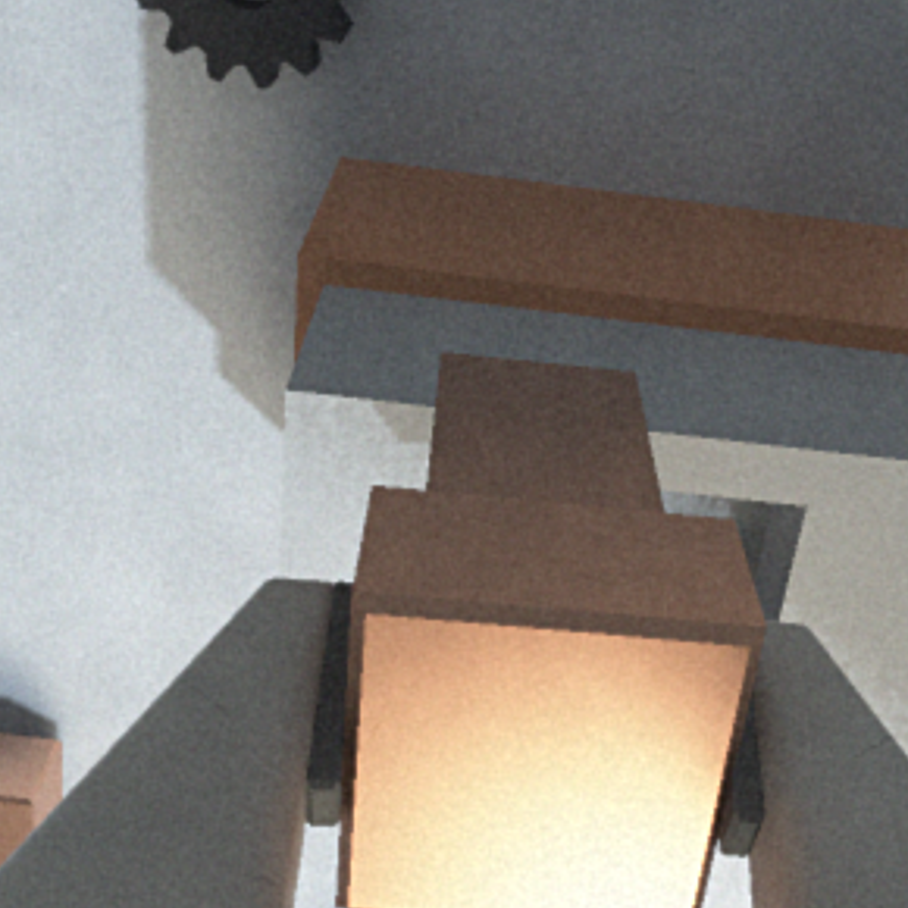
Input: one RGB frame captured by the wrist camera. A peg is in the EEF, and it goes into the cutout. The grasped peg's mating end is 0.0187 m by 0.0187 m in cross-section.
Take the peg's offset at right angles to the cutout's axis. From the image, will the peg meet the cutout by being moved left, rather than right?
No
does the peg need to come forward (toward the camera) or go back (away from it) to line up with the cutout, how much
back, 22.6 mm
